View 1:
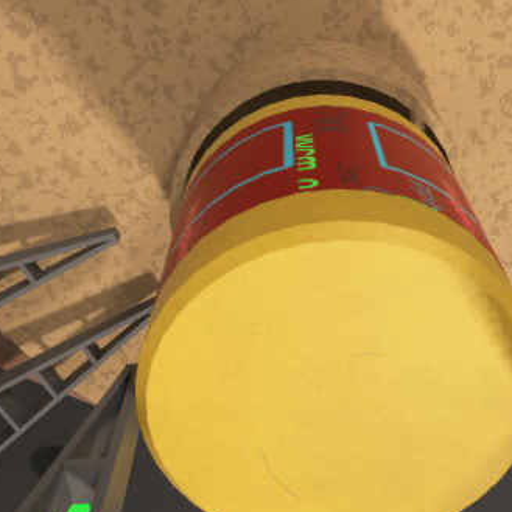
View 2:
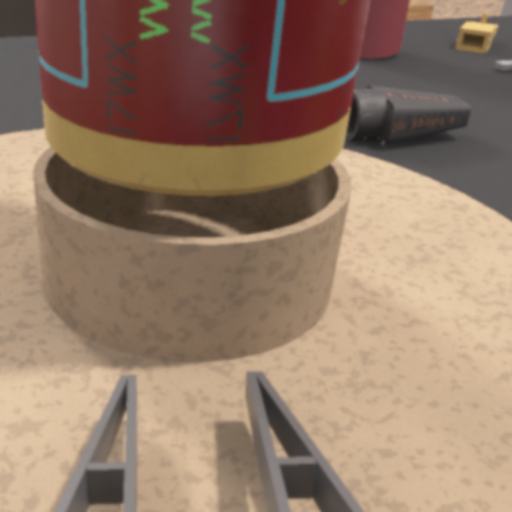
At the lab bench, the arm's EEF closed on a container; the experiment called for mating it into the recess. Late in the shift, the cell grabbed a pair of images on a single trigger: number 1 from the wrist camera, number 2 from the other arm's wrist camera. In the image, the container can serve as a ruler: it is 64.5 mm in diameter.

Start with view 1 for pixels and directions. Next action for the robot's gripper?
It's lined up and straight, so guide it straight in.
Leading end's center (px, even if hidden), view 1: [320, 233]
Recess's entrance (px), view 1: [319, 220]
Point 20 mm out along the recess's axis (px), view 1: [323, 258]
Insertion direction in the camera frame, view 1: [-0.01, -0.54, 0.84]
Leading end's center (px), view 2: [192, 137]
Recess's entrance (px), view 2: [191, 169]
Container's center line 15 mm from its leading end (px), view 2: [196, 66]
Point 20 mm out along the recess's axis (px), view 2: [195, 77]
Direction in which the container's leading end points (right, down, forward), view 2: [-0.01, 0.79, 0.61]
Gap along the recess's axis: 7.3 mm
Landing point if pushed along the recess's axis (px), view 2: [191, 169]
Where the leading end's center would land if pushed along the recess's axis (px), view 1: [319, 220]
